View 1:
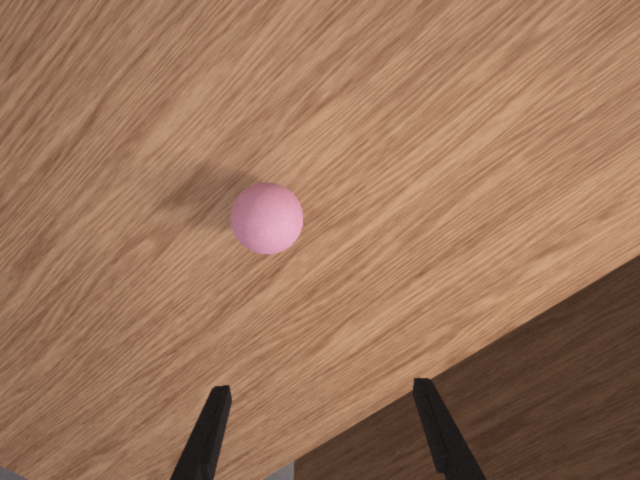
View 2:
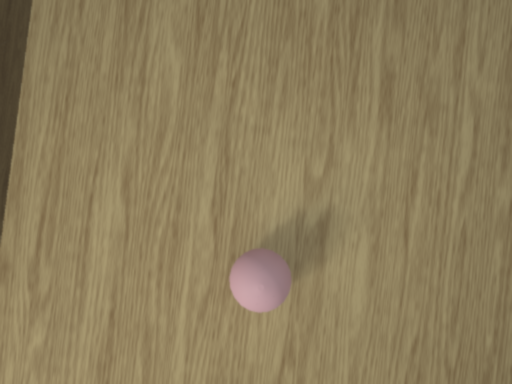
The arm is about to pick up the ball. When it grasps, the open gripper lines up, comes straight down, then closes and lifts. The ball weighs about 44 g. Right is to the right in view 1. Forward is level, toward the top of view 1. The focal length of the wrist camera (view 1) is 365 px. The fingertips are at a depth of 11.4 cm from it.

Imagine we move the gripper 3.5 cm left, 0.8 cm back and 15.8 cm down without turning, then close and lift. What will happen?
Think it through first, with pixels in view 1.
Open fingertips: (227, 222) and (307, 219)
Their height above the table: 3.0 cm
Way in: clear.
The fingers overlap it by 2.2 cm from their tips.
Width at the pads: 5.0 cm
Once gripped, the pads press on it about 10° from head-on.
Weight: about 44 g
Center of mass: (267, 218), 0.1 cm horizontally from the middle of where it's gripped
The pads can hold that.
Answer: It's held firmly, and lifts cleanly.

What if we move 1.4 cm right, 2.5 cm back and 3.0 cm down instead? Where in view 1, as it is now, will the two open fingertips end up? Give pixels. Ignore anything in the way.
(286, 376) and (422, 371)

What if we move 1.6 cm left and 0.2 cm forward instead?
(179, 387) and (362, 380)

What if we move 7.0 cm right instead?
(451, 388) and (630, 381)

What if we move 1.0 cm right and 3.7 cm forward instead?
(255, 292) and (465, 285)

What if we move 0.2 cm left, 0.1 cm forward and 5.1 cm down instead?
(248, 296) and (378, 291)

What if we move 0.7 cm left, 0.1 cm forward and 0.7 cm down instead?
(213, 371) and (386, 365)

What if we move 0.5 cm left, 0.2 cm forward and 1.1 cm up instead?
(203, 418) and (404, 410)
